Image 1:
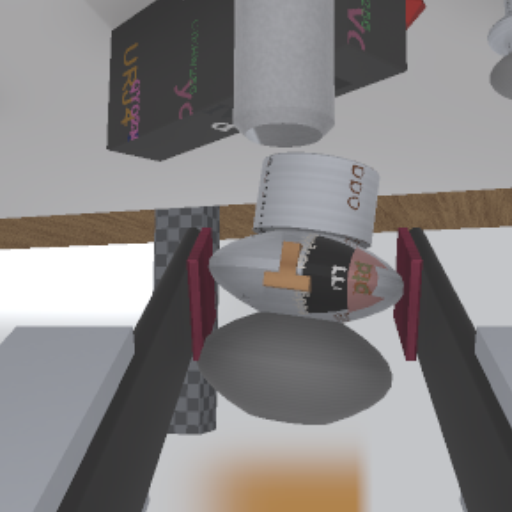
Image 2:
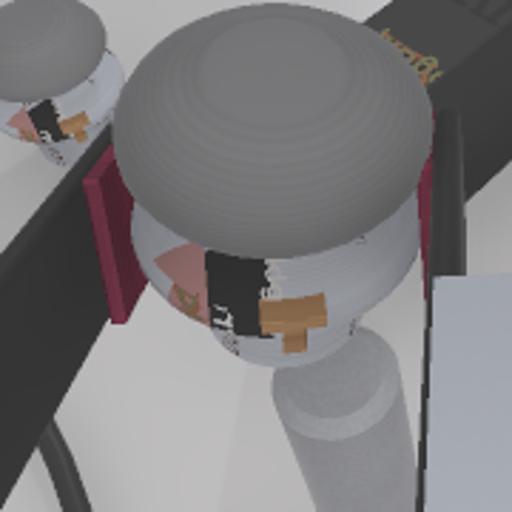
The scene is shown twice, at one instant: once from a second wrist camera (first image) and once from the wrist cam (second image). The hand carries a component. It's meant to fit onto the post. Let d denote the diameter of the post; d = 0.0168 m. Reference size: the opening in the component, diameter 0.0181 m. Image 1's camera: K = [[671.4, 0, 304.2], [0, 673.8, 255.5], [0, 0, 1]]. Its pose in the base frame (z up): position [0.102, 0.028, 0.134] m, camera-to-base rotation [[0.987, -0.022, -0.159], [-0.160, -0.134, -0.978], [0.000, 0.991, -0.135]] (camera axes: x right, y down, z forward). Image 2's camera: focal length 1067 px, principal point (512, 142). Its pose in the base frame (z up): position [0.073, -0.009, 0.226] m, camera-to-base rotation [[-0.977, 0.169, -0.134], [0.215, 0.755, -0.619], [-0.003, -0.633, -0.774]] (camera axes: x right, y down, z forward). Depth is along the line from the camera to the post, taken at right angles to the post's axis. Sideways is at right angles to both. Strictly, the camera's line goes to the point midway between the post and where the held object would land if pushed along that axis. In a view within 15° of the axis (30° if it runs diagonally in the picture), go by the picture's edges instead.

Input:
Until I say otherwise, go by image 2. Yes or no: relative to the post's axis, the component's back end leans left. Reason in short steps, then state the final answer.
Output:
Leading end at (286, 297)
30 mm back along its center line: (279, 153)
If it were straight, that would be at (241, 157)
The difference has a component of 37.5 px right
At about 9.18 px/mm, that's 37.5 / 9.18 = 4.1 mm
Its back end leans asin(4.1 / 30) = 8° that way, so its leading end points left
Final answer: no

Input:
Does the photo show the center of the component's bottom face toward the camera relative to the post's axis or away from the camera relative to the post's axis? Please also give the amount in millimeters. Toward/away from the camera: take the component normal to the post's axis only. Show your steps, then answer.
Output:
Image 2: leading end at (286, 297), post at (333, 372)
Image 1: leading end at (321, 169), post at (283, 135)
Let g be the gap along the axis, d the offset away from image 2's camera, and s the offset to the right in image 2
s ≈ -3.1 mm
In image 2 it looks 11.3 mm out along the axis: 0.48 g + 0.88 d + 0.02 s = 11.3
In image 1 it looks 5.8 mm out along the axis: 0.95 g + 0.29 d + 0.1 s = 5.8
Solving: g = 3.0 mm, d = 11.3 mm
Final answer: away, 11.3 mm
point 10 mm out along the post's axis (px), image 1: (283, 195)
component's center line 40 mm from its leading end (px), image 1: (290, 395)
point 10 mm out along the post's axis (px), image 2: (323, 334)
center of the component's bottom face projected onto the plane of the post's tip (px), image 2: (290, 309)
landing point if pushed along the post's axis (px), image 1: (321, 152)

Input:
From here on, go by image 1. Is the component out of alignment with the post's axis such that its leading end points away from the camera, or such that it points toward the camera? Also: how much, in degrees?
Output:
toward, 1 degree

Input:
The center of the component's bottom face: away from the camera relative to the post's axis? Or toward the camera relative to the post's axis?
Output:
away

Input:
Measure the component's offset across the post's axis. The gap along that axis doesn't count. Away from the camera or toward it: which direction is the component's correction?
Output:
Toward the camera.
